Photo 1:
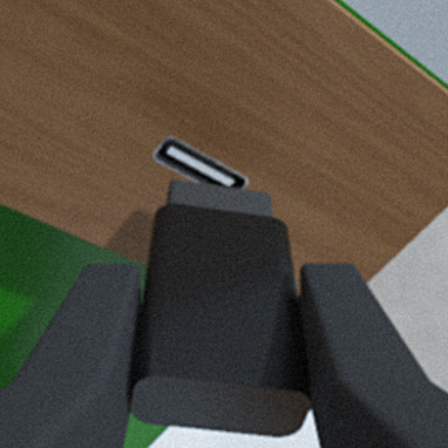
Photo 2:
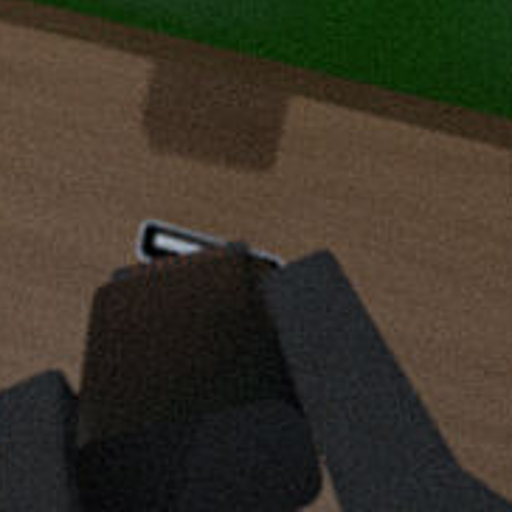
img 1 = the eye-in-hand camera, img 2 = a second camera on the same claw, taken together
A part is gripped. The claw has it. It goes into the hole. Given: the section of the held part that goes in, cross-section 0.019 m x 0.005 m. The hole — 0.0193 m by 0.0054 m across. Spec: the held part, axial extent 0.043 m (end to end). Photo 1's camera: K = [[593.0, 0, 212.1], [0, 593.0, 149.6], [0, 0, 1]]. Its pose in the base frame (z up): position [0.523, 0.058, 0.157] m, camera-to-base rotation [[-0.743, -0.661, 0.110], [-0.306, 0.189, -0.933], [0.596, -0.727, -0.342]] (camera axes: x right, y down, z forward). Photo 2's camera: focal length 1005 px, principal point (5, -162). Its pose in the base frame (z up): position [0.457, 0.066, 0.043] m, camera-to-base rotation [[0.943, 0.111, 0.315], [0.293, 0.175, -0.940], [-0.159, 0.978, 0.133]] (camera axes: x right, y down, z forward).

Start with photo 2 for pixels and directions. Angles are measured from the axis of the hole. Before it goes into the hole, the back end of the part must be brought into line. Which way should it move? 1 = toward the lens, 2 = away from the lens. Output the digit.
2

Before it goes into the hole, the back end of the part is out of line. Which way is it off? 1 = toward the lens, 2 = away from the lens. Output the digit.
1

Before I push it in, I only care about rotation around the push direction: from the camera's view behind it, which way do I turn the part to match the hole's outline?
Clockwise

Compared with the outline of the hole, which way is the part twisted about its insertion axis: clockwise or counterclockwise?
It's twisted counterclockwise.

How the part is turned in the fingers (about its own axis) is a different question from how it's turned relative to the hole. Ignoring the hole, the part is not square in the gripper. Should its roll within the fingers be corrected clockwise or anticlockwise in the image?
Anticlockwise

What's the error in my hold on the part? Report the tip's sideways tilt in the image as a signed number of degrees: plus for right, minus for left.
-7°

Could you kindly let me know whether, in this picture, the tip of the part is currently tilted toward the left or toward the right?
The tip is tilted toward the left.

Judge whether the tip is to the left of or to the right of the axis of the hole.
left

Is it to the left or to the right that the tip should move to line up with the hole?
right

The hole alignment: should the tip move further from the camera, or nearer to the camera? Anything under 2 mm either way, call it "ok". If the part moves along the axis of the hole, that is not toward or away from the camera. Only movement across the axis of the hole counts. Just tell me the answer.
ok

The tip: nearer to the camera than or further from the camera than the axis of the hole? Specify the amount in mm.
0.2 mm nearer
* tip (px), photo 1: (219, 196)
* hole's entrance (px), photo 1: (201, 169)
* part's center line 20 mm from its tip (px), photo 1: (219, 273)
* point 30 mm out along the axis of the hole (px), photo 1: (231, 279)
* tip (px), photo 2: (182, 271)
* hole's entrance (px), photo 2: (209, 258)
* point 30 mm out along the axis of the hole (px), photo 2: (184, 389)
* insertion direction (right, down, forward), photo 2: [0.29, -0.08, 0.95]
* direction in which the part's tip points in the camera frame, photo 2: [0.14, 0.00, 0.99]
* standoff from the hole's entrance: 6.2 mm
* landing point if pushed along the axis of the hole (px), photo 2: (187, 249)
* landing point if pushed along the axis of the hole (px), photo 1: (213, 177)

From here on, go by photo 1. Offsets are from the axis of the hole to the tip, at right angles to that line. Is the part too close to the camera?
No.

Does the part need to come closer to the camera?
Yes.
